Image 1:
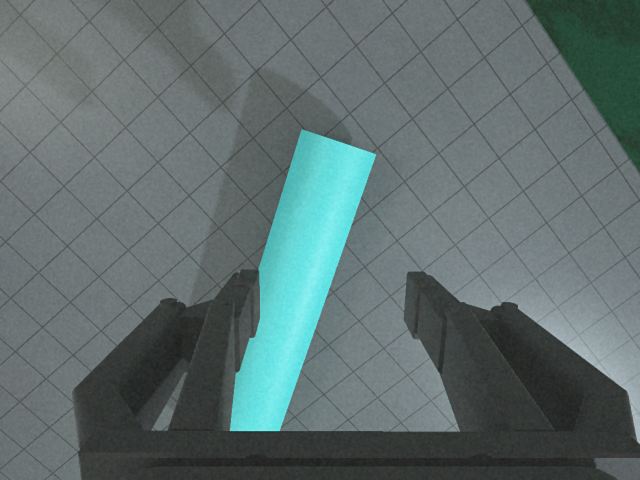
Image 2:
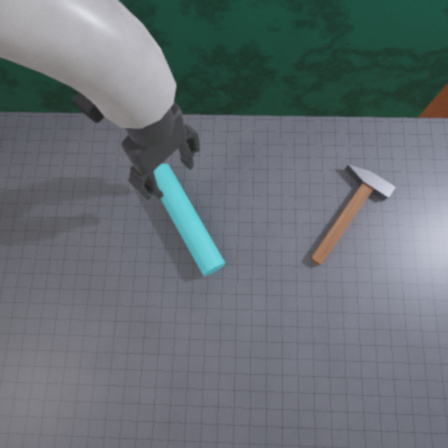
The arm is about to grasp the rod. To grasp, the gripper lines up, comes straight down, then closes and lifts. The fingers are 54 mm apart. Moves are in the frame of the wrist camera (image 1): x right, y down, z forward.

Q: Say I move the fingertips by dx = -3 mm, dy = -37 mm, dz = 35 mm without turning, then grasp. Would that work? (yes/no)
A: no
